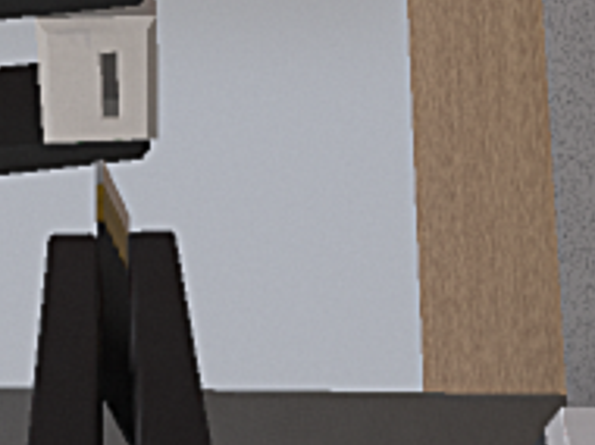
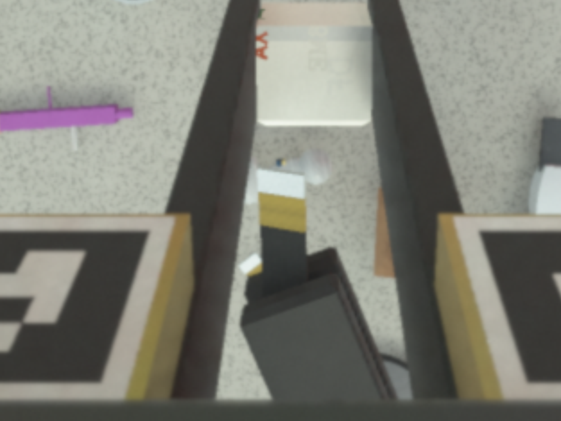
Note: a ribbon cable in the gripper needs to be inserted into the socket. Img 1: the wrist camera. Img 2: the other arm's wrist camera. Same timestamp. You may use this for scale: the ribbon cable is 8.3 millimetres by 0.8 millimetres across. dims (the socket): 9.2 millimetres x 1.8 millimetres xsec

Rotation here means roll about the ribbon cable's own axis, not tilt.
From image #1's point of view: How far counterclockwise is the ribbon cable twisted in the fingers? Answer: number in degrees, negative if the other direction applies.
19
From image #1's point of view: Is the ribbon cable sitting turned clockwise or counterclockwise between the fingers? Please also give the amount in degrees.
counterclockwise, 19 deg
